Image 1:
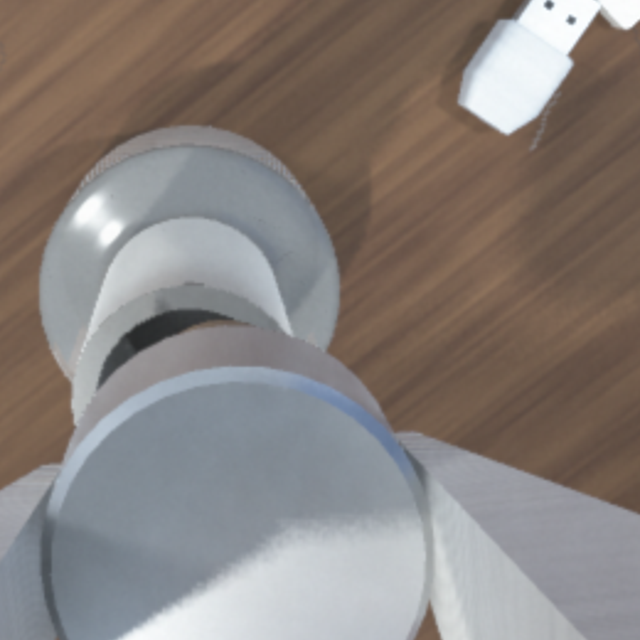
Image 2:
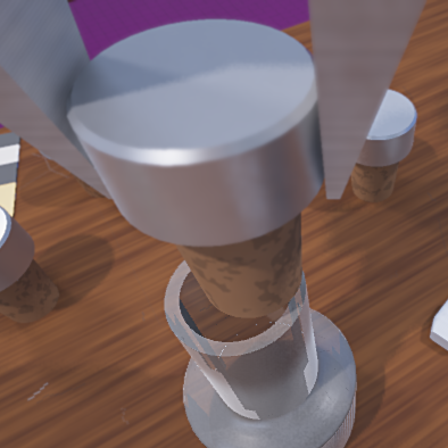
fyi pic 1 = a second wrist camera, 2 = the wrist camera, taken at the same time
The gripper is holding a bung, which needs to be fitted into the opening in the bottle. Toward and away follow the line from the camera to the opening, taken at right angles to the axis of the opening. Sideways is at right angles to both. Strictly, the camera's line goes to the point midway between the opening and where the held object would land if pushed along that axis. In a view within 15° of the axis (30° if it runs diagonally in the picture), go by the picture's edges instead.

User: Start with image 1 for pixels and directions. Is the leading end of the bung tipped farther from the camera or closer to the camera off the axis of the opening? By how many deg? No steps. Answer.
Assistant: farther, 3°

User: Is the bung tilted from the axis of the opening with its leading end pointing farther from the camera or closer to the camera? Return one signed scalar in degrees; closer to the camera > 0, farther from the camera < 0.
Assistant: -3

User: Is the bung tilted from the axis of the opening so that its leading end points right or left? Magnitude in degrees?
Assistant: 0°

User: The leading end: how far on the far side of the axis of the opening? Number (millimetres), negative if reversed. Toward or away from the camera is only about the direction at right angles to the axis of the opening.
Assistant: -1.3

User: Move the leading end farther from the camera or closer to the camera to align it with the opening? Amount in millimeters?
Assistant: farther, 1.3 mm

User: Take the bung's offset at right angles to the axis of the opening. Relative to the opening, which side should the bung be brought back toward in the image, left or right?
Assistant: Left

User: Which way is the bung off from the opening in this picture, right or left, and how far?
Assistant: Right, 4.3 mm
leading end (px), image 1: (224, 400)
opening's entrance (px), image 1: (189, 399)
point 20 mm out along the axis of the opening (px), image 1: (189, 466)
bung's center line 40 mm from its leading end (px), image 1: (237, 542)
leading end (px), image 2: (253, 276)
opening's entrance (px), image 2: (235, 290)
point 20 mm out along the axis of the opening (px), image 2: (212, 232)
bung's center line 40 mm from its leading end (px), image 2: (204, 103)
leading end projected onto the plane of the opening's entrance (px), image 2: (257, 286)
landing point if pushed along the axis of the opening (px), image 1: (223, 388)

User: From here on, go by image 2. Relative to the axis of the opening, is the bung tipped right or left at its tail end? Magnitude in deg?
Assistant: right, 1°
